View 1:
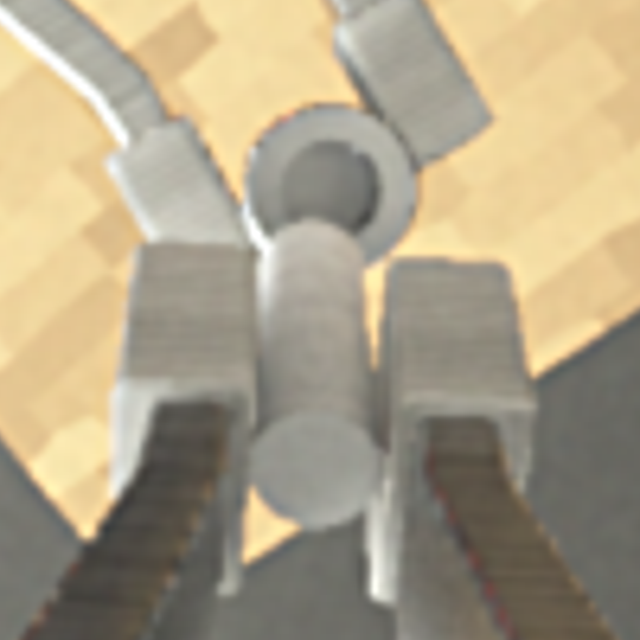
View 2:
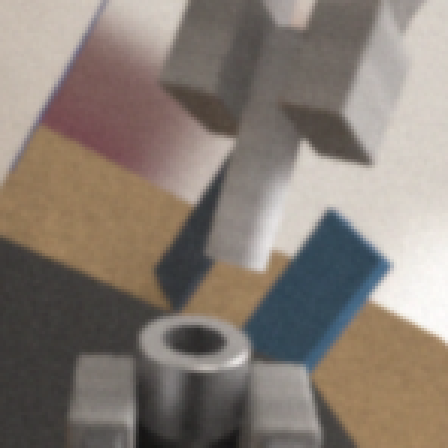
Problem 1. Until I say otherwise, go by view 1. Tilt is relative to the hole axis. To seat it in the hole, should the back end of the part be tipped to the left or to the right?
right
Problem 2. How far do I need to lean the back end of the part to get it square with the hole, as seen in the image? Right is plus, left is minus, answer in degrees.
2.1°
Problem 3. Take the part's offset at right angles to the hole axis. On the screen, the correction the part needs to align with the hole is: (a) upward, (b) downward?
(a) upward
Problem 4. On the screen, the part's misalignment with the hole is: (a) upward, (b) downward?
(b) downward
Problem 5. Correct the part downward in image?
No
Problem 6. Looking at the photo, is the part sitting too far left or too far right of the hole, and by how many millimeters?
Too far left, 2.6 mm
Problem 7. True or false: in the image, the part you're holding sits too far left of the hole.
True
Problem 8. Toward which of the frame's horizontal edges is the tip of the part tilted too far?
Toward the top edge
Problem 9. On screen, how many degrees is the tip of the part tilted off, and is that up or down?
20.1°, up
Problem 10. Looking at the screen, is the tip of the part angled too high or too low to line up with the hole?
Too high
